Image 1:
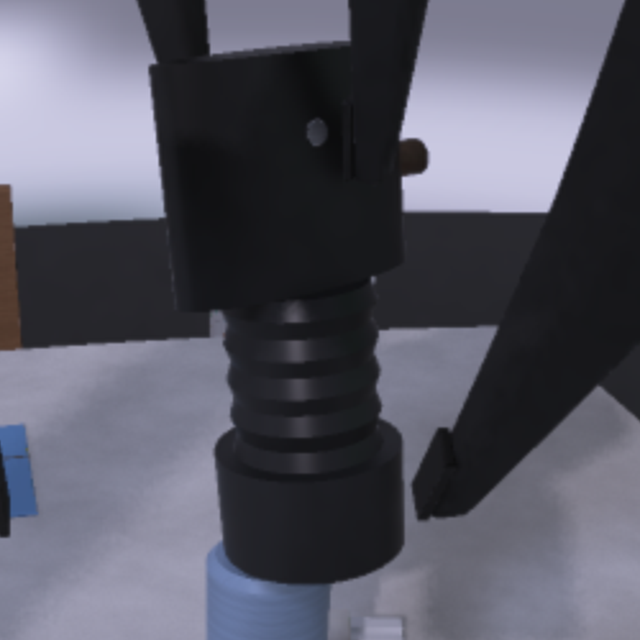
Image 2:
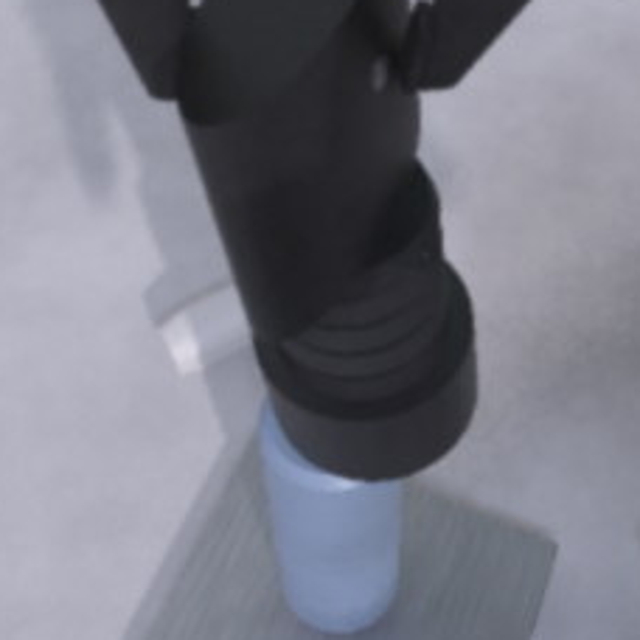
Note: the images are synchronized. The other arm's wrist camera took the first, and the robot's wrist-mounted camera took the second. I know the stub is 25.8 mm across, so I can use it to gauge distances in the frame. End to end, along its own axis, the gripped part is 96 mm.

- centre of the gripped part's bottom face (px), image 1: (314, 540)
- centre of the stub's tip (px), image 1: (269, 553)
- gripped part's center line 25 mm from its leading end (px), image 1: (306, 424)
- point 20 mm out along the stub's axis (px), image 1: (271, 463)
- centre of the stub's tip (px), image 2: (329, 417)
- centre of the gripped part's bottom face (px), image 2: (374, 385)
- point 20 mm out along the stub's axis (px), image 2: (325, 355)
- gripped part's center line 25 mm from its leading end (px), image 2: (358, 307)
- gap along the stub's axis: 4 mm
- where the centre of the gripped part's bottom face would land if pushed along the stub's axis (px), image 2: (374, 396)
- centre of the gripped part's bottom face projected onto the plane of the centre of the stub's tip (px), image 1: (313, 556)
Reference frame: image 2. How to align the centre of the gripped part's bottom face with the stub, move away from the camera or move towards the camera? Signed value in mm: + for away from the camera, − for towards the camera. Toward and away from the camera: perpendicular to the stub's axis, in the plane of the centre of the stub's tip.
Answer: -4
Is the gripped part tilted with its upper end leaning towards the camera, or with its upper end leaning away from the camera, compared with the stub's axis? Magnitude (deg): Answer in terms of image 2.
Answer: 1° towards
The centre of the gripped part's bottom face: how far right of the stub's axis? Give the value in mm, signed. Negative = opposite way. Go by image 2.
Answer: 8
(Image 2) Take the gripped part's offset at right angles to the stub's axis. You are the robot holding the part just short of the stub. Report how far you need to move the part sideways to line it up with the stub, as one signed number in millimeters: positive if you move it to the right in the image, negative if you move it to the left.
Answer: -8 mm
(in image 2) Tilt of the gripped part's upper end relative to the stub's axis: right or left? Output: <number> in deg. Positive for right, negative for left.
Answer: -5
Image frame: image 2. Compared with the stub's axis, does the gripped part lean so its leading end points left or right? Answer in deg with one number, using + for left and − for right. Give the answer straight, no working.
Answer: -5
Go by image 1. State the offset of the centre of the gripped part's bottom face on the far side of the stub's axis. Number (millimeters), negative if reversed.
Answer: 0
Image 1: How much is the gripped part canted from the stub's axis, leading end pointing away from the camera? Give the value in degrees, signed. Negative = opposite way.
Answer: -2
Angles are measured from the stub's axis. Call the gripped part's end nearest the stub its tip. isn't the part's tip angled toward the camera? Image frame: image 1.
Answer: yes
